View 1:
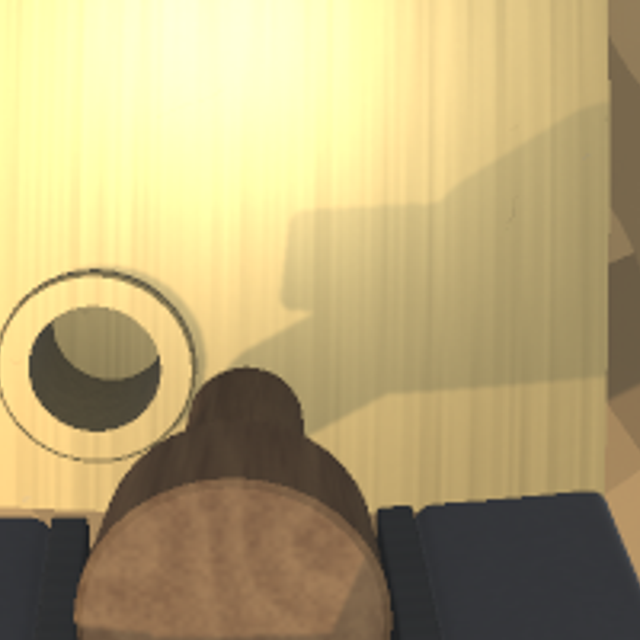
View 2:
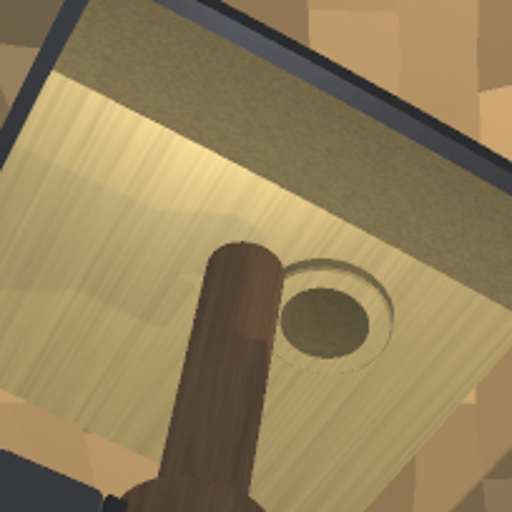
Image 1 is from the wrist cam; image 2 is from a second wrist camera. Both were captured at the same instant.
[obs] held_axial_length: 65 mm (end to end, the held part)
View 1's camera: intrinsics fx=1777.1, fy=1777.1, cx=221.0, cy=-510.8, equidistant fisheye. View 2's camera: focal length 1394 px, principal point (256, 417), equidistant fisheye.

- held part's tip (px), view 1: (245, 420)
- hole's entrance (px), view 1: (94, 369)
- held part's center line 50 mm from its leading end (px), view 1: (236, 560)
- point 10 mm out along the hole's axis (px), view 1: (87, 389)
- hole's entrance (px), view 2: (324, 323)
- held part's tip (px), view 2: (245, 273)
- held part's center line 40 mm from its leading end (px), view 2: (201, 491)
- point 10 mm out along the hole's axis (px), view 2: (317, 369)
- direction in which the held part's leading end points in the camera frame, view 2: [0.12, -0.70, 0.71]
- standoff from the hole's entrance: 3.5 mm
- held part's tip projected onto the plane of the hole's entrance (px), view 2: (248, 257)
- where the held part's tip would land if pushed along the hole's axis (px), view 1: (245, 413)

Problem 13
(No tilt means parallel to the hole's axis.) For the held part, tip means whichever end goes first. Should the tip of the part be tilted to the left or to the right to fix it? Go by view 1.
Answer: The tip should be tilted to the left.

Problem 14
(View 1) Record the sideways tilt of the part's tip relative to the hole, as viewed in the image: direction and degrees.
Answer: Right, 2°

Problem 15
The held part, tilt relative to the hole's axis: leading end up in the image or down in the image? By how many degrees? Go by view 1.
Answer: down, 1°

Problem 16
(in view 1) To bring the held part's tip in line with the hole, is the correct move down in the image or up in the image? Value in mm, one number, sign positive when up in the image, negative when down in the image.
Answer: 4.3

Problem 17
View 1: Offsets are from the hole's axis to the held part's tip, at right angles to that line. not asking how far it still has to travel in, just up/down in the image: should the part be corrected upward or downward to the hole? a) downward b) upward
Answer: b

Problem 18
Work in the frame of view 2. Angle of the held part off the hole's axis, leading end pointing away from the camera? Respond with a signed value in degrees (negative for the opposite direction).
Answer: -2
